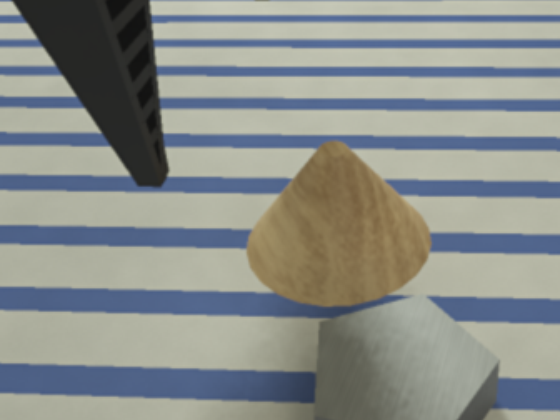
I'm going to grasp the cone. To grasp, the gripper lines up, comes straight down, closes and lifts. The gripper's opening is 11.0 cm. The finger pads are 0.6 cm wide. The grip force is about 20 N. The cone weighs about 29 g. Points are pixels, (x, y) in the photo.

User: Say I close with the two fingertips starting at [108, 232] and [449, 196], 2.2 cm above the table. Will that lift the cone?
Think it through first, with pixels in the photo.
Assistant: Way in: clear.
The fingers overlap it by 1.3 cm from their tips.
They meet a corner or a slope.
That's too steep for friction to hold.
Answer: No.
